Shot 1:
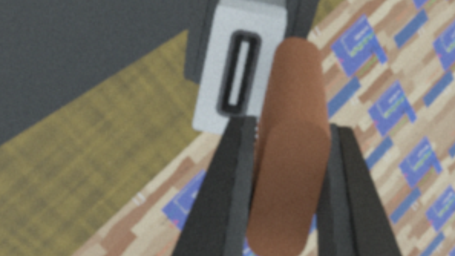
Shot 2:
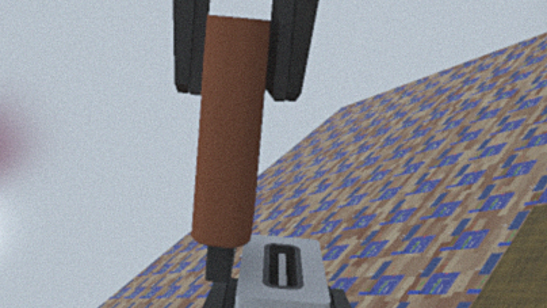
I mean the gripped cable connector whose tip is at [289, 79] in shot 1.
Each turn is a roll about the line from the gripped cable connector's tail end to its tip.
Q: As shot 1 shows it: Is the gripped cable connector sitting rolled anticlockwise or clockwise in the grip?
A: clockwise
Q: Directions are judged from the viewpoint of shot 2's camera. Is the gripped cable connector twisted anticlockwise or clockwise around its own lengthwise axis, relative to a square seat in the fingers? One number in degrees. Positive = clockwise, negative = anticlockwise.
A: 7
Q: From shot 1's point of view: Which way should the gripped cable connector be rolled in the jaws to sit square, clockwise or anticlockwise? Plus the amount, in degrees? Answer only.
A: 7° anticlockwise
